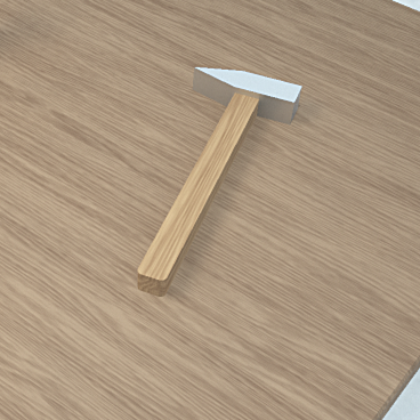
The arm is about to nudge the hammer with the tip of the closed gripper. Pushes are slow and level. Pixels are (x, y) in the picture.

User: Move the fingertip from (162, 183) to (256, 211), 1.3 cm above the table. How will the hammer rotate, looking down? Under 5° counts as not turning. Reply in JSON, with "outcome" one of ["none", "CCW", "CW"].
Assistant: {"outcome": "CCW"}
